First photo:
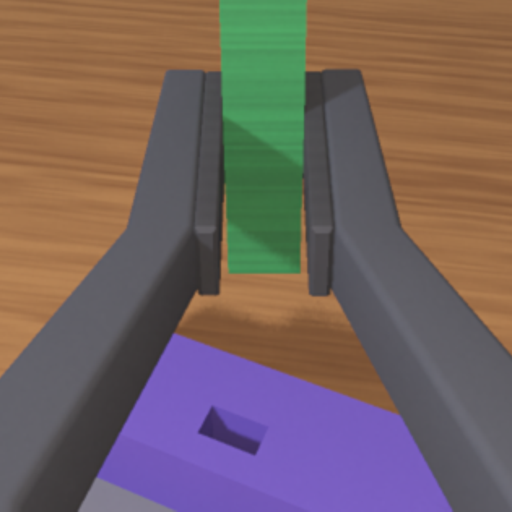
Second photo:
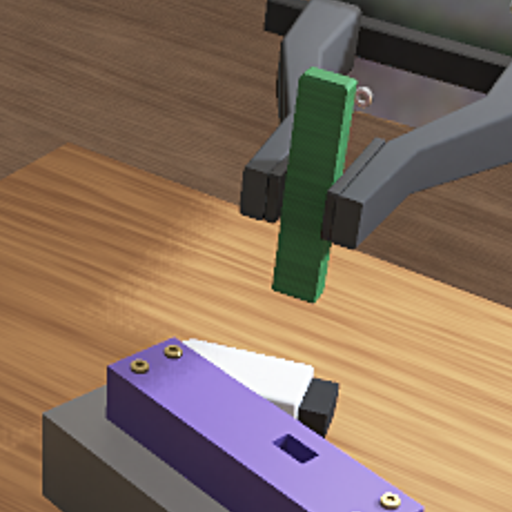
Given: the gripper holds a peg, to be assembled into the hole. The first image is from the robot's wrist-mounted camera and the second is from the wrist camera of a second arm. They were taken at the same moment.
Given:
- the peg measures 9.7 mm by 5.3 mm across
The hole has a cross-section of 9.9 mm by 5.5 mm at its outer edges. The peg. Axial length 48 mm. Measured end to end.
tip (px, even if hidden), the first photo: (264, 262)
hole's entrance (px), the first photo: (233, 429)
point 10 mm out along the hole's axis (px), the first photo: (233, 390)
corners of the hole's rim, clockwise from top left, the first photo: (212, 405), (268, 426), (255, 455), (197, 432)
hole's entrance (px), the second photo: (295, 448)
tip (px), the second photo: (297, 293)
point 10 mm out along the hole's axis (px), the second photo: (300, 412)
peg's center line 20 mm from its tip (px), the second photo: (309, 207)
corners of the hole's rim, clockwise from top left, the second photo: (271, 442), (288, 433), (319, 455), (302, 464)
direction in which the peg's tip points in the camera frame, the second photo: [-0.12, 0.76, 0.64]
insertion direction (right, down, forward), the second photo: [-0.10, 0.77, 0.63]
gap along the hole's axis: 38.8 mm
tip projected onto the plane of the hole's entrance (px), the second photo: (279, 441)
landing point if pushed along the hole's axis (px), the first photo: (259, 433)
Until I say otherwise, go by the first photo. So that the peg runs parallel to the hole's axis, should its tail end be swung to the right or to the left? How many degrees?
1.2 deg right
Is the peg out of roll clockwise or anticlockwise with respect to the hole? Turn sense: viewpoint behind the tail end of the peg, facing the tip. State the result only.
anticlockwise
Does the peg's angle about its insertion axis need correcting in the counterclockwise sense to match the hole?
No.
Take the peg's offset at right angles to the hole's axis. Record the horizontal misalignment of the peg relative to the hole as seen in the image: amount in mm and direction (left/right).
4.2 mm right
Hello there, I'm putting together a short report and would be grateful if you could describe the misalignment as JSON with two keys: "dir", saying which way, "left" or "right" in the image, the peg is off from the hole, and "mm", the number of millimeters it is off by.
{"dir": "right", "mm": 4.2}
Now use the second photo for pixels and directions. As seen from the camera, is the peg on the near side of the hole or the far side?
far
